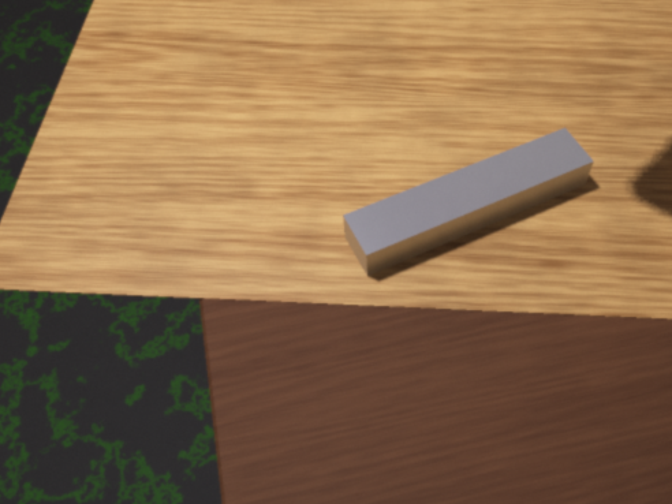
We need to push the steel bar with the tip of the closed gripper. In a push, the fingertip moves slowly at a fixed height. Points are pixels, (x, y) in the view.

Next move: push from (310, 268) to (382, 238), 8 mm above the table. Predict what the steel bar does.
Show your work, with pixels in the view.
In the view, it goes mostly right.
The center of mass is at (469, 199).
The push's line passes through the center of mass.
Pushing right, through the center of mass, slides it with almost no turn.
Answer: It slides along with almost no turn.
